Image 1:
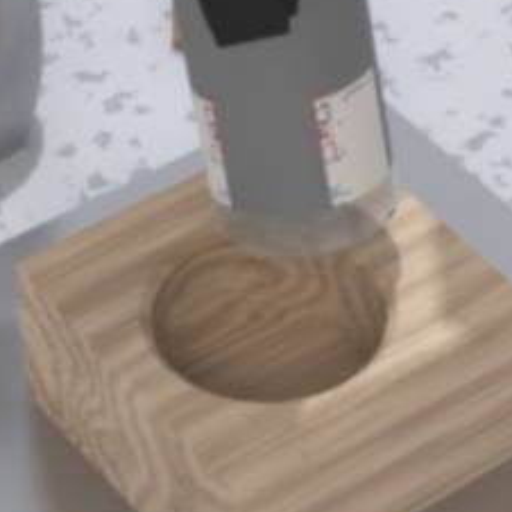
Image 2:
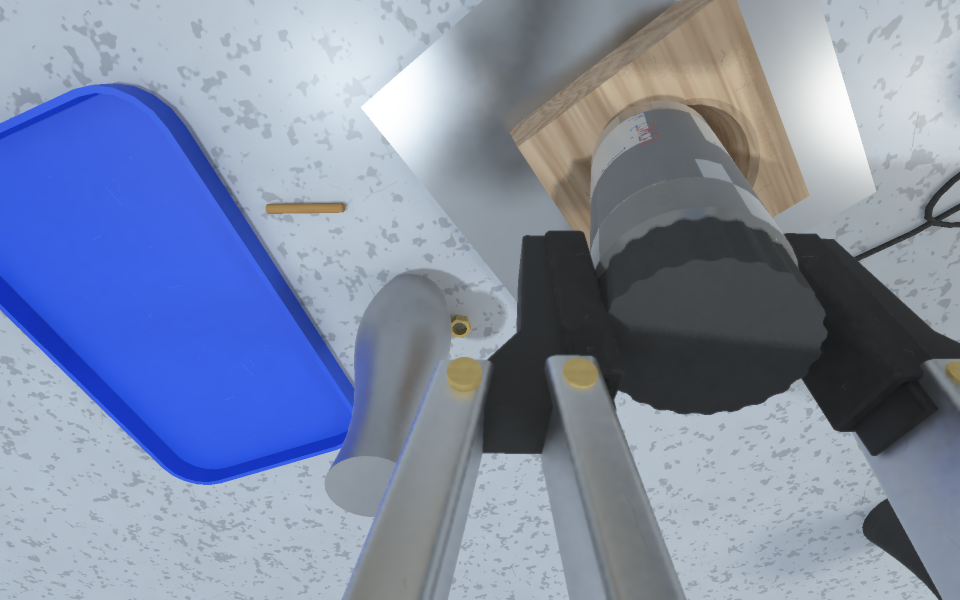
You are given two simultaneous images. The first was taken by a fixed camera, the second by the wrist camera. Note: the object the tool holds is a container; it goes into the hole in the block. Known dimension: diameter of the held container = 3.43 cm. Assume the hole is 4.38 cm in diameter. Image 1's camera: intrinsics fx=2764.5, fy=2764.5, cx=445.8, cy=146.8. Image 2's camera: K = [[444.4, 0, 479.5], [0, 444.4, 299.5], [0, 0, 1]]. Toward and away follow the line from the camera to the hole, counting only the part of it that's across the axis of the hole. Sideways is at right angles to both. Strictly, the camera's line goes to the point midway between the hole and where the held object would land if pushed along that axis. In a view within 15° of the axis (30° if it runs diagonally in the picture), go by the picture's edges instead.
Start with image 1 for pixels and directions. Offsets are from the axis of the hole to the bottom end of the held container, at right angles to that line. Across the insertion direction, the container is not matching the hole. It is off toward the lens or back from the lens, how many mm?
Back from the lens, 15.7 mm.
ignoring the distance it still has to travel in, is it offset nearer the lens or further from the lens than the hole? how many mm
further from the lens, 15.7 mm
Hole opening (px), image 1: (269, 308)
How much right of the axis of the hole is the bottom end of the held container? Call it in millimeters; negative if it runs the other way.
7.6
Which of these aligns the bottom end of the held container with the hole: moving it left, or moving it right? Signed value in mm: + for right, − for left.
-7.6
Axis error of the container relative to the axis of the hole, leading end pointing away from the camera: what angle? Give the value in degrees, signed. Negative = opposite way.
-13
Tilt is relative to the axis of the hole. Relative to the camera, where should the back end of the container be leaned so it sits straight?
Toward the camera
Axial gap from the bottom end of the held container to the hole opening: 8.3 mm
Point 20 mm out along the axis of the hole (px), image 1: (268, 229)
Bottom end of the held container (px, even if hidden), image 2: (649, 159)
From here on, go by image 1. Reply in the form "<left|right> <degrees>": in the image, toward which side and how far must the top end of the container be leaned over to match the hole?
right 9
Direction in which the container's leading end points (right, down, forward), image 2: [0.20, -0.60, 0.78]
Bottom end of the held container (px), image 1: (309, 217)
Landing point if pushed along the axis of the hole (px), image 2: (640, 154)
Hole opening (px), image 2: (684, 178)
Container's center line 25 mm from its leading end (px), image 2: (659, 194)
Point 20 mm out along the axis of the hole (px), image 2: (713, 194)
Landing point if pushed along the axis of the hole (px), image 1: (309, 249)
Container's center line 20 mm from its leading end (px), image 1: (292, 124)
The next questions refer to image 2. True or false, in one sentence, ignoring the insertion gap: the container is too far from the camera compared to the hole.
False, it is not too far from the camera.
